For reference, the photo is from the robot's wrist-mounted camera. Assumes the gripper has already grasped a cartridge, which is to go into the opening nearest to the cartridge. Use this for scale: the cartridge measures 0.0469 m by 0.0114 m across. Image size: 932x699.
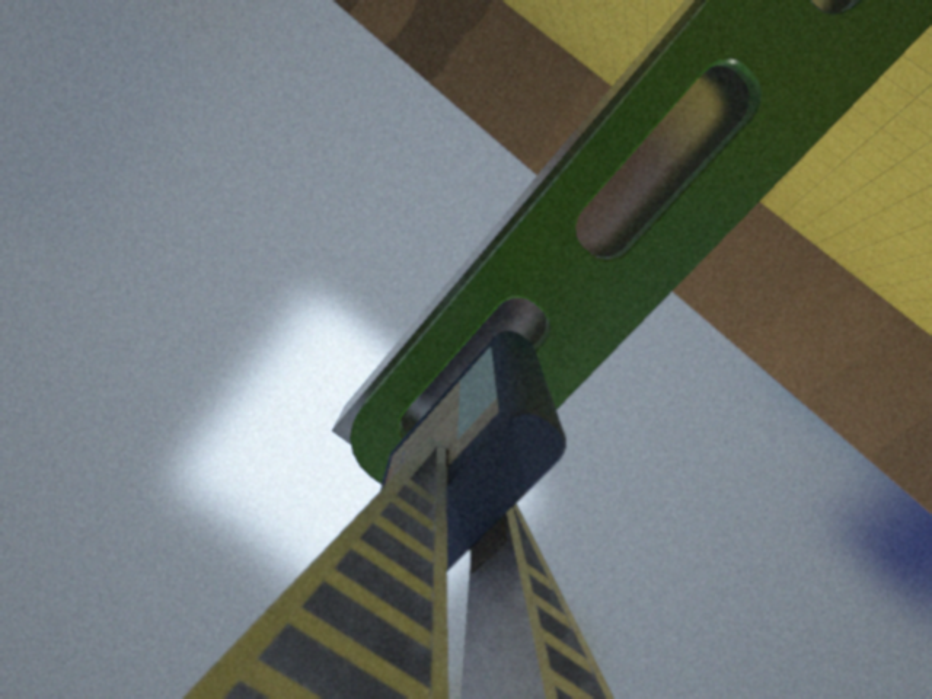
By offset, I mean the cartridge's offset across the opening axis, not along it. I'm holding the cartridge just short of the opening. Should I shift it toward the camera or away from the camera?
I should shift it toward the camera.

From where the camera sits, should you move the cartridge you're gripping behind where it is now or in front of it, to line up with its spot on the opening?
In front

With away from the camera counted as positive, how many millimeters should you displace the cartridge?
-3.1 mm

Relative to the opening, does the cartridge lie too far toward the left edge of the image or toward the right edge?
It lies too far toward the left edge.
